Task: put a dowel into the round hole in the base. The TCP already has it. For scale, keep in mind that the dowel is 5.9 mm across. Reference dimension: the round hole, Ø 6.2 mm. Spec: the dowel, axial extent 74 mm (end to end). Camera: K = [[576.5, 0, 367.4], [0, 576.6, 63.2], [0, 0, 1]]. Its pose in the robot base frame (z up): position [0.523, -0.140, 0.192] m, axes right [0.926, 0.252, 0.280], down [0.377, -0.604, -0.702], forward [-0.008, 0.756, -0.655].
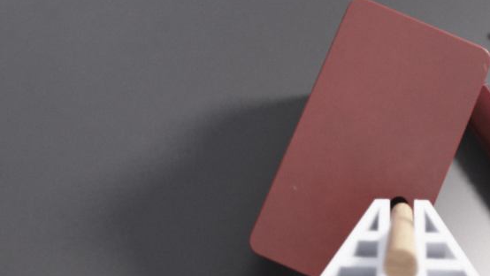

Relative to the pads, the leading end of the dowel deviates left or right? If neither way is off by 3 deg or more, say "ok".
ok

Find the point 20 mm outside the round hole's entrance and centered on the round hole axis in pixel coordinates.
(403, 218)

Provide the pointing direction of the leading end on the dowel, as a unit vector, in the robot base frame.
[0.10, 0.68, -0.73]

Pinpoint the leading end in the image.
(401, 213)

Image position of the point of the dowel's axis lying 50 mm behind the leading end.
(401, 242)

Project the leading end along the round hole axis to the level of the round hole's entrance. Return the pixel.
(399, 206)

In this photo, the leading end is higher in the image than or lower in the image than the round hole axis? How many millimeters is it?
0.0 mm

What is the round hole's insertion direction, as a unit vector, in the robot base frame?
[0.01, 0.71, -0.71]

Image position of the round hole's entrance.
(399, 206)

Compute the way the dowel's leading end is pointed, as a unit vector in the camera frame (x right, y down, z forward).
[0.06, 0.14, 0.99]

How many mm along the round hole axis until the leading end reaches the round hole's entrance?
Hard to tell when looking along the axis: probably 9 to 29 mm. A look from the side would settle it.

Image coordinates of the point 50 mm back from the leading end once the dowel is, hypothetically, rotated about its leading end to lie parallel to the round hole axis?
(418, 260)

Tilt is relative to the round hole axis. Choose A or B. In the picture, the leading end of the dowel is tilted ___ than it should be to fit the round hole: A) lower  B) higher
A

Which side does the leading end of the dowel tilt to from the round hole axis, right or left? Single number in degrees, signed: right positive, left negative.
3.9

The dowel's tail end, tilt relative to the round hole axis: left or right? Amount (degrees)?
Left, 3.9 deg

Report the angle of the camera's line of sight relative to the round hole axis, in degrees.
10.2 deg
